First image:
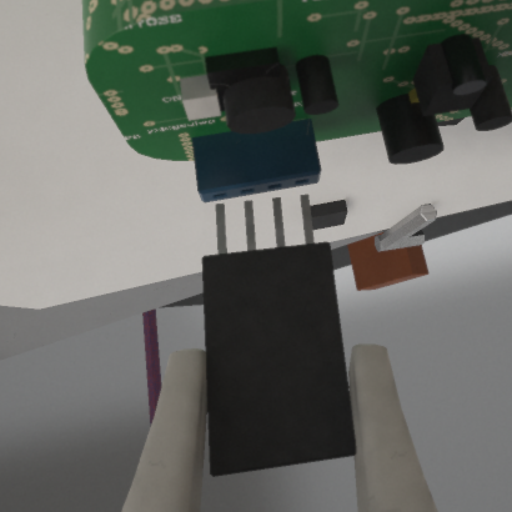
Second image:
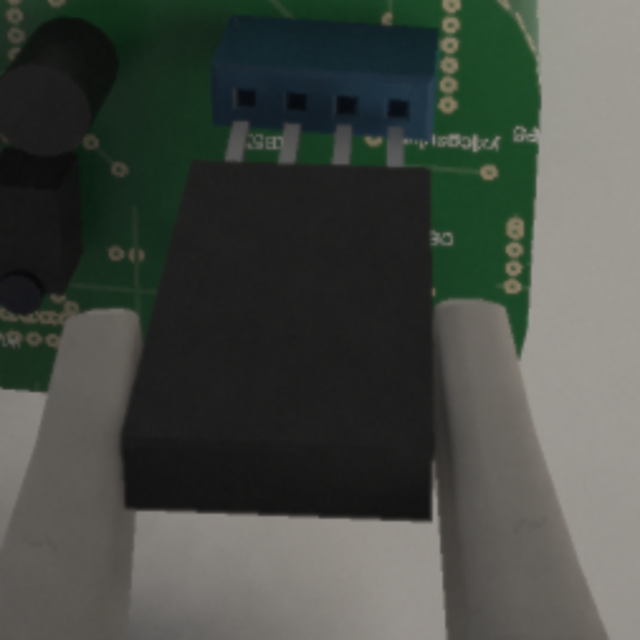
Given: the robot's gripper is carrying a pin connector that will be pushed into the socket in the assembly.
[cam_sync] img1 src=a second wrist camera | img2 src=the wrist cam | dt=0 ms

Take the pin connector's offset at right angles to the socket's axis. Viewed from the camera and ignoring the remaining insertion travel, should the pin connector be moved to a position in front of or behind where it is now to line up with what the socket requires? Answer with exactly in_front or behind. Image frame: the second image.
in_front

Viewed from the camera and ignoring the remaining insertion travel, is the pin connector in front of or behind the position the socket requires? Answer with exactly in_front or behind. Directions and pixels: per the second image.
behind

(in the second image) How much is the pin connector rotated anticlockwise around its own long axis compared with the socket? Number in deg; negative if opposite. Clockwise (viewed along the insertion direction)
0

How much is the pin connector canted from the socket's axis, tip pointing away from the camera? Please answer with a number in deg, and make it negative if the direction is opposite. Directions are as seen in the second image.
-1

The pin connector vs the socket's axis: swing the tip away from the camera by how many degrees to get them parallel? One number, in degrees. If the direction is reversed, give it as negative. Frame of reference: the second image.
1

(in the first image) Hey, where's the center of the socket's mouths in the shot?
(261, 188)

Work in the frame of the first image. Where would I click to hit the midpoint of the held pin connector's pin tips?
(262, 200)

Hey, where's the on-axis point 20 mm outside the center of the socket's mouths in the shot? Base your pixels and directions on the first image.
(287, 359)

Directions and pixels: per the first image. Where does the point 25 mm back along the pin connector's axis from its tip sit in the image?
(281, 429)

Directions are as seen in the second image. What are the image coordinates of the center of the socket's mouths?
(320, 105)

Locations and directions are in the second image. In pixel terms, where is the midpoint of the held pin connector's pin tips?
(318, 131)

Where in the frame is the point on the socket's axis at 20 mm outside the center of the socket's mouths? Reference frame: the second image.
(270, 304)

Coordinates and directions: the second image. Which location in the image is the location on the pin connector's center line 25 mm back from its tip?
(282, 429)

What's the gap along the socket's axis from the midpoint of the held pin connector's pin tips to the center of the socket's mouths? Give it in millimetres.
1.7 mm

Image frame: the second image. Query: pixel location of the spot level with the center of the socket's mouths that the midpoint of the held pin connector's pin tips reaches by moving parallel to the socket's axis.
(321, 117)

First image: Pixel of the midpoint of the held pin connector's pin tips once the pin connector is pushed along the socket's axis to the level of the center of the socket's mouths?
(260, 186)

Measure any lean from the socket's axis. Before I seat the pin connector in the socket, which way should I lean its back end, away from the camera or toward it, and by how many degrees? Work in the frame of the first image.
Away from the camera, by 2 degrees.
